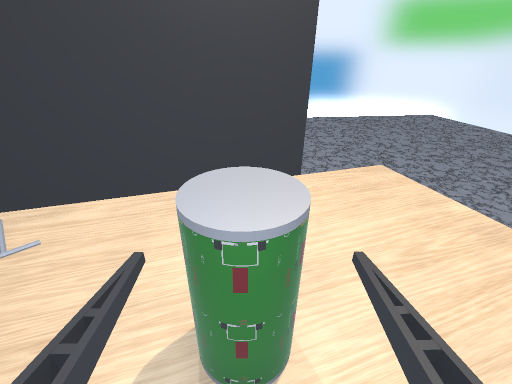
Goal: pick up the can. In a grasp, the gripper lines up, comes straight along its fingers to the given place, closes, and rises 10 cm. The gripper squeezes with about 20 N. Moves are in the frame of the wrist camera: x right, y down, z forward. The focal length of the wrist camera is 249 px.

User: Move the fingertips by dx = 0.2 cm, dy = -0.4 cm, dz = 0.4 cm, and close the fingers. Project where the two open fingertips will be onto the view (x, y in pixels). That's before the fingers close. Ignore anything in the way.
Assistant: [154, 245] and [354, 244]

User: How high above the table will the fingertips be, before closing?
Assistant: 11.2 cm

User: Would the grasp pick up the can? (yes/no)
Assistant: no
